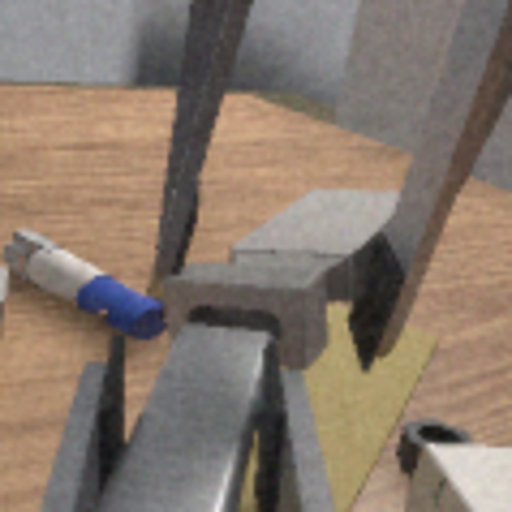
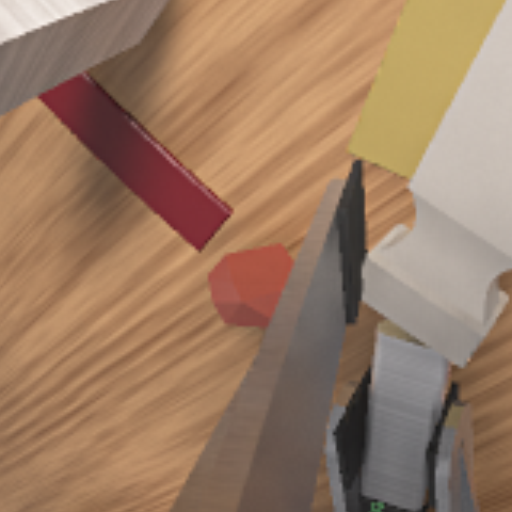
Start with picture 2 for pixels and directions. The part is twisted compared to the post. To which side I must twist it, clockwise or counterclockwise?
Counterclockwise
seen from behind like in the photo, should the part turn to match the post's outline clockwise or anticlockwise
anticlockwise
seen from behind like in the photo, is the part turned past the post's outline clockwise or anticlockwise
clockwise
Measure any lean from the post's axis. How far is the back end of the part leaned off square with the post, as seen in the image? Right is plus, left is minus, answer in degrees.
16.1°
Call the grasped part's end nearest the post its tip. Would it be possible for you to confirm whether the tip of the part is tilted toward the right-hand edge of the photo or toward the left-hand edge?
It is tilted toward the left-hand edge.
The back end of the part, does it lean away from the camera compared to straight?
No
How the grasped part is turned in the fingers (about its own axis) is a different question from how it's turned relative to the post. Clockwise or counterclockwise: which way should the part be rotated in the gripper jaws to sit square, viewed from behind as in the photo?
Counterclockwise
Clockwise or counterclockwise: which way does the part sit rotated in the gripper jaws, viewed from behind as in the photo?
Clockwise
